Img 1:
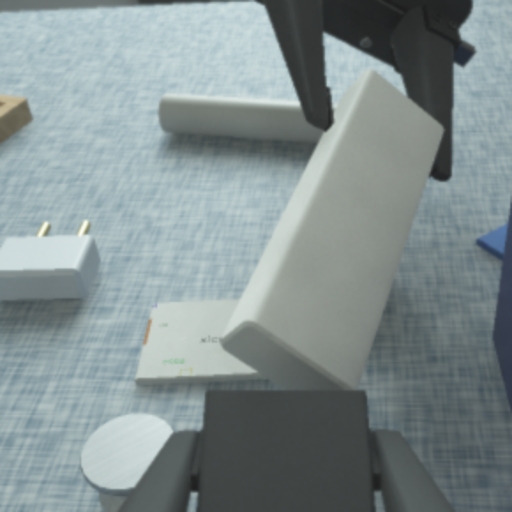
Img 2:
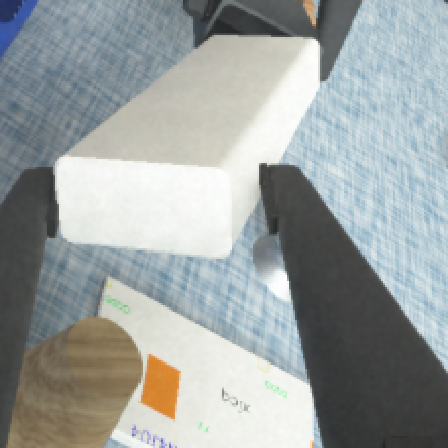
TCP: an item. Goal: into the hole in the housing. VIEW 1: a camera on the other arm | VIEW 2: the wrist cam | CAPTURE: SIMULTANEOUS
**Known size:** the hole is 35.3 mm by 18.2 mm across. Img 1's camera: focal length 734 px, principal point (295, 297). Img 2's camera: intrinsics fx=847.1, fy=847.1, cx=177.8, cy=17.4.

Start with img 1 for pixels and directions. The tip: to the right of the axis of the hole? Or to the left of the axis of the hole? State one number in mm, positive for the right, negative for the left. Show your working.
Tip at (286, 370), hole at (285, 411)
Gap along the axis ≈ 11.7 mm
Pushed straight in, it lands at (286, 411)
Its miss has a component of 0.2 px to the right
Scale that way ≈ 4.09 px/mm
Offset = 0.2 / 4.09 = 0.0 mm
=> 0.0

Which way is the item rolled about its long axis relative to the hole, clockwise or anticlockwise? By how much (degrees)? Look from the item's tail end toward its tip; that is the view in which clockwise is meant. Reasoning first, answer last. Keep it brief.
Across its tip, its midline runs from (233, 335) to (336, 404)
Matched to the hole, that would run from (225, 353) to (348, 389)
So it's rolled about 32° anticlockwise
=> 32° anticlockwise

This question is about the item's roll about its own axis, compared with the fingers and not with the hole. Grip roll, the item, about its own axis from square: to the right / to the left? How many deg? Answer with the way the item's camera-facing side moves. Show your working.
Across its tip, its midline runs from (233, 335) to (336, 404)
Square in the fingers, that would run from (232, 336) to (337, 404)
So it's rolled about 2° to the right
=> 2° right

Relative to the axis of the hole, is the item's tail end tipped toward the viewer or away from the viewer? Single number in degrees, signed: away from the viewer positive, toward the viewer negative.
2

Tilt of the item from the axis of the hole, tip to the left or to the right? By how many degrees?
19° left
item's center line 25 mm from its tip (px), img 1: (315, 299)
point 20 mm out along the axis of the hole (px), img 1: (285, 344)
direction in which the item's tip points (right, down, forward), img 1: [-0.32, 0.73, -0.61]
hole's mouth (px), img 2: (259, 49)
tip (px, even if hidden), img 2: (263, 62)
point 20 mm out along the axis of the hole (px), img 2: (266, 73)
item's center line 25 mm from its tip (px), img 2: (245, 83)
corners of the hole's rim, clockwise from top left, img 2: (226, 1), (320, 50), (291, 95), (198, 47)
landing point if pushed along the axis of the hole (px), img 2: (259, 49)
